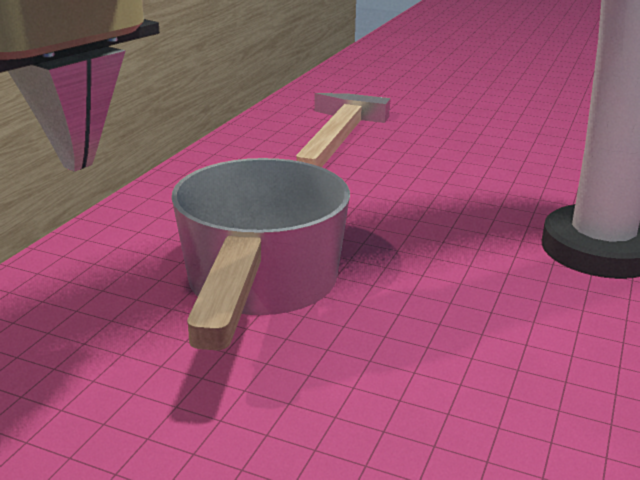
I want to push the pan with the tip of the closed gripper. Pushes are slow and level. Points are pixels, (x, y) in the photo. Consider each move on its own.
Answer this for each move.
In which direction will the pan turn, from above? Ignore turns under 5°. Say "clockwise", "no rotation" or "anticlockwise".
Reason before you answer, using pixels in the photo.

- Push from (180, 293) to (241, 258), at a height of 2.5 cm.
Center of mass: (260, 246)
The line of the push goes through the center of mass.
That leaves almost no lever to turn it.
Answer: no rotation

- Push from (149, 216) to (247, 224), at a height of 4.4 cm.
Center of mass: (260, 246)
Looking along the push, its line passes 0.2 cm right of the center of mass.
That leaves almost no lever to turn it.
Answer: no rotation
